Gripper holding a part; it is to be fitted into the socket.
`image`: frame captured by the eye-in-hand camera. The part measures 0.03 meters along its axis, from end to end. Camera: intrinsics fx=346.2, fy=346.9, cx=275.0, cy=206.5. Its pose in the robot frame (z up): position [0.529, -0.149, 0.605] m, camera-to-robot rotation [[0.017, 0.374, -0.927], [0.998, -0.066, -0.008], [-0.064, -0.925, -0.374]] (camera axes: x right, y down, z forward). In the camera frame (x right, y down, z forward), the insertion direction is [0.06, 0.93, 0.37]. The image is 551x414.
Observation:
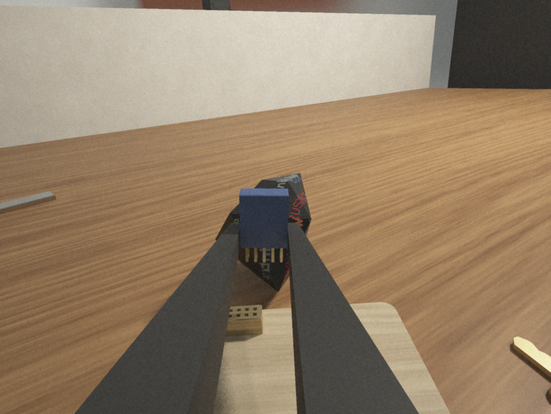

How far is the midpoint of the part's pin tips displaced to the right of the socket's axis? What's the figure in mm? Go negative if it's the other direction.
13.2
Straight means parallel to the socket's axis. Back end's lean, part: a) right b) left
a
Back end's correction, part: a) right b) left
b
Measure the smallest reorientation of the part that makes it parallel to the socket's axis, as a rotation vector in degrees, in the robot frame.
[4, 0, 0]
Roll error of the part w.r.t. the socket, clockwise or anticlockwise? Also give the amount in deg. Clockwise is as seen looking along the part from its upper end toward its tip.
Clockwise, 1°
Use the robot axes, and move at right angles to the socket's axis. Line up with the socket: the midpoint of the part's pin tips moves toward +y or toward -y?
-y
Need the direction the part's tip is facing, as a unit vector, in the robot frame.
[0.00, -0.07, -1.00]
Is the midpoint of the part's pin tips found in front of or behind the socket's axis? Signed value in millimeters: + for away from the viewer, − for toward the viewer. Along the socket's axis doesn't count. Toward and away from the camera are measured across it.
4.5
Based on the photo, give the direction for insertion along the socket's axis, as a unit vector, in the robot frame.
[0.00, 0.00, -1.00]
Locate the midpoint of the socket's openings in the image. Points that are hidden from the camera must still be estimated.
[238, 312]
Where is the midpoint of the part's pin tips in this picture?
[264, 259]
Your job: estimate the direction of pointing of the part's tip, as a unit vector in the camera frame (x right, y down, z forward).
[-0.01, 0.93, 0.38]
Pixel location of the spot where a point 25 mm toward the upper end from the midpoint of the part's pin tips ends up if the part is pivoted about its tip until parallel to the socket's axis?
[259, 203]
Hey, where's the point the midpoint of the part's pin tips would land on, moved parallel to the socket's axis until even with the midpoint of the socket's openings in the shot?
[268, 301]
